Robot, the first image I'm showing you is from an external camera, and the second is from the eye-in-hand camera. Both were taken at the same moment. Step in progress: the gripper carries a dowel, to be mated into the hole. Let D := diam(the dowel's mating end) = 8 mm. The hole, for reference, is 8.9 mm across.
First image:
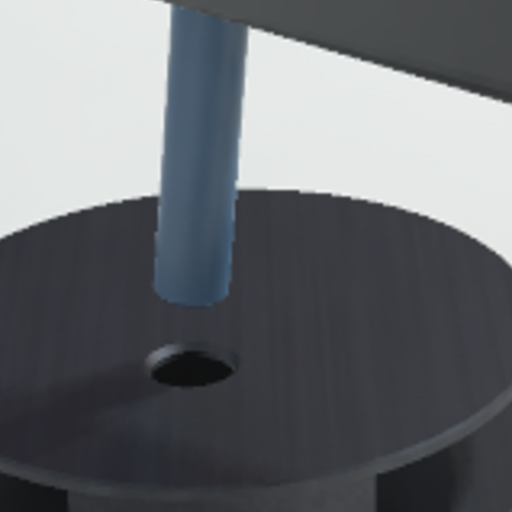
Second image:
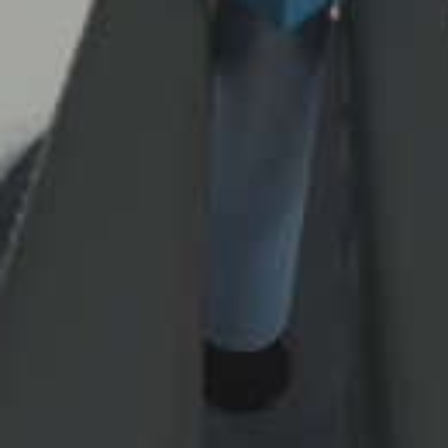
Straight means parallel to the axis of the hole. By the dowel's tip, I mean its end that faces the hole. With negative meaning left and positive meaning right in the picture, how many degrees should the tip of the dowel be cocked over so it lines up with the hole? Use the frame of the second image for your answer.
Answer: 4°
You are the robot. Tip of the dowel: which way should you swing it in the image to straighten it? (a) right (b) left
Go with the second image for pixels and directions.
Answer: a
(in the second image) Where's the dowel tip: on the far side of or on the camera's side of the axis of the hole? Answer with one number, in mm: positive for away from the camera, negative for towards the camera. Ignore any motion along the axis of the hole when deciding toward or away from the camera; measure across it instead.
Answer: 0
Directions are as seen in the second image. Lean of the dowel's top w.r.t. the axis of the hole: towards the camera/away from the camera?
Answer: towards
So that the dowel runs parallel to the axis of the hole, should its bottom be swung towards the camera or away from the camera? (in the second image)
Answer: towards
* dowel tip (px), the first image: [190, 292]
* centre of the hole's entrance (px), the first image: [192, 363]
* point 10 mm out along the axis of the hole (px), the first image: [187, 281]
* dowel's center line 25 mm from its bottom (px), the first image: [206, 76]
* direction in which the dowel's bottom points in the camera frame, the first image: [-0.11, 0.89, 0.44]
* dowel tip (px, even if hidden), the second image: [240, 311]
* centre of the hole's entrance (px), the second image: [240, 363]
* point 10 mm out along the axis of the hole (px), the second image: [239, 298]
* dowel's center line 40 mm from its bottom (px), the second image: [271, 35]
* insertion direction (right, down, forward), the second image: [0.00, 0.73, 0.68]
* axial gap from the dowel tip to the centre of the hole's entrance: 9 mm
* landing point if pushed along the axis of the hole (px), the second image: [241, 367]
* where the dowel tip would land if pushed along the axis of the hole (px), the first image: [195, 364]
